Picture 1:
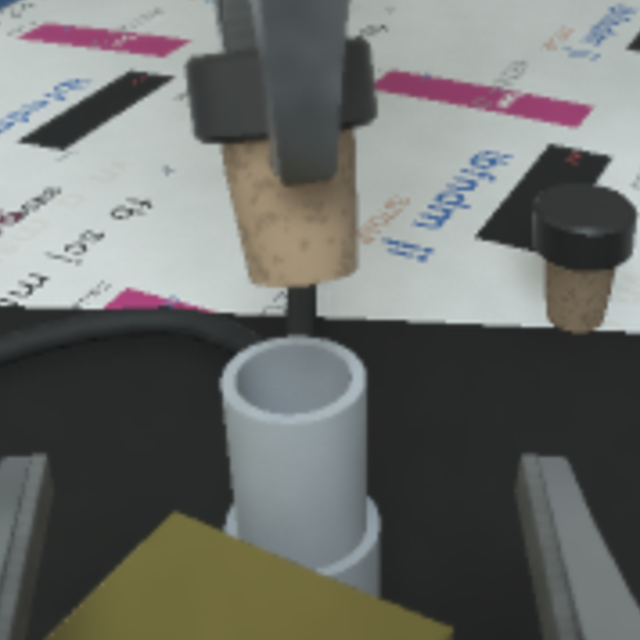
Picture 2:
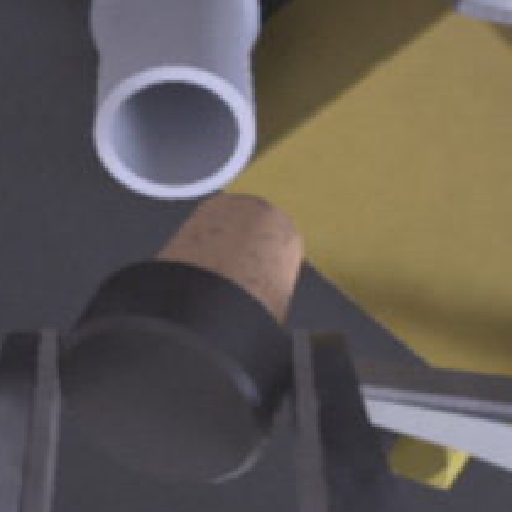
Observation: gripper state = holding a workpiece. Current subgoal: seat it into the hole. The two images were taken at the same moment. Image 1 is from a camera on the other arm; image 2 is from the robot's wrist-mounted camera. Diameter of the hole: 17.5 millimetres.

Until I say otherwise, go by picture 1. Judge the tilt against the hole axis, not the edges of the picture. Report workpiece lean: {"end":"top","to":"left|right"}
{"end":"top","to":"left"}
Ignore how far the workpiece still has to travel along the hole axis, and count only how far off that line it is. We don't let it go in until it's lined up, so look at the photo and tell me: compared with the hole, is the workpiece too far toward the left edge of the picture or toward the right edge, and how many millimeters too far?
Toward the right edge, 2.3 mm
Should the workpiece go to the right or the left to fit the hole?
It should go to the left.
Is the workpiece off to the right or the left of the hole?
It's off to the right.
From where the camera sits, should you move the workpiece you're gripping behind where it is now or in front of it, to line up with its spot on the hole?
Behind
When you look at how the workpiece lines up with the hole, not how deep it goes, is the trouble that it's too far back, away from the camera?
No
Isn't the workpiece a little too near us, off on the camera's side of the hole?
Yes
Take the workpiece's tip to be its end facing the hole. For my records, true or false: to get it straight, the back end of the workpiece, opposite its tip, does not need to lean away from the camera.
True
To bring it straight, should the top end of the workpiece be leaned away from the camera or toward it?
Lean it 20 degrees toward the camera.
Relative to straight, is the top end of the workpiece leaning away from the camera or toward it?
It leans 20 degrees away from the camera.
